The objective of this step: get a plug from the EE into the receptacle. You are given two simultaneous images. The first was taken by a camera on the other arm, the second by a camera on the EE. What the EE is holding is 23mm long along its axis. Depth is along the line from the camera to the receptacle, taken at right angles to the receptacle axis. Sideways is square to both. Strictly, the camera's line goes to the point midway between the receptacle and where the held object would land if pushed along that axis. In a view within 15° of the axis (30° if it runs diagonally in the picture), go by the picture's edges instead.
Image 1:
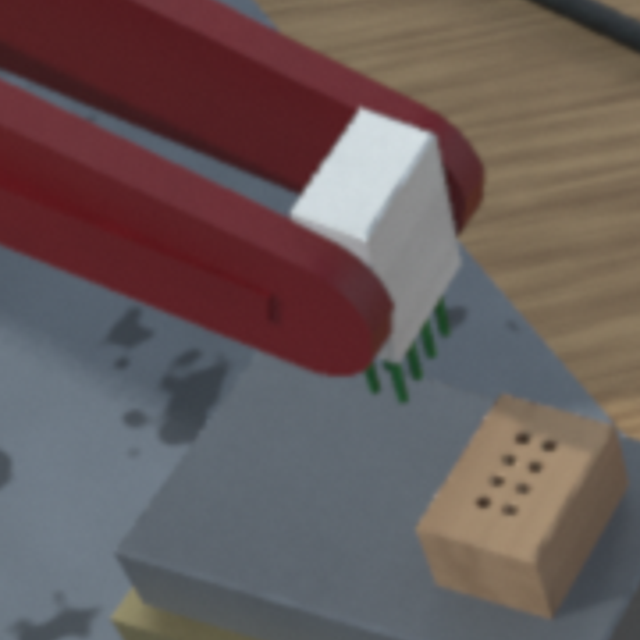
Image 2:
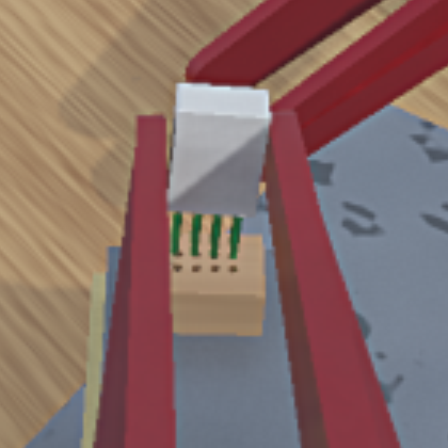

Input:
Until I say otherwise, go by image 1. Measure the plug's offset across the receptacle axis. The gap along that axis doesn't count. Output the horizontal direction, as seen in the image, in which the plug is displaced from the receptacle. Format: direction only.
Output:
left
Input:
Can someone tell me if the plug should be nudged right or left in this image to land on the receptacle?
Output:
It should be nudged right.
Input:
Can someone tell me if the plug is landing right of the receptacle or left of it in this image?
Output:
It's landing left of it.
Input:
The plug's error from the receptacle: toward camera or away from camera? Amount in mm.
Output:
Away from camera, 6 mm.
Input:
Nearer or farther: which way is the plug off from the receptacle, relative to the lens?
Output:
Farther
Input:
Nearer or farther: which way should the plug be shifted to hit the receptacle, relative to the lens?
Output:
Nearer
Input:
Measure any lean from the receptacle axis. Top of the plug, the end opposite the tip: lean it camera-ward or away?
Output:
Away
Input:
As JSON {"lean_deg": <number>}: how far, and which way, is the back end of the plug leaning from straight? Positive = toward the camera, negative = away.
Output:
{"lean_deg": 7}
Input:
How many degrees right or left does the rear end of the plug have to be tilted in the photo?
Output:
3° left.
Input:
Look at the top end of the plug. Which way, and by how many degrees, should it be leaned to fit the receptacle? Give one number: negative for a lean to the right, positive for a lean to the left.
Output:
+3°
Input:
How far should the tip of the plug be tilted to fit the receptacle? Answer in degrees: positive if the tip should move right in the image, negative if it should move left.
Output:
+3°
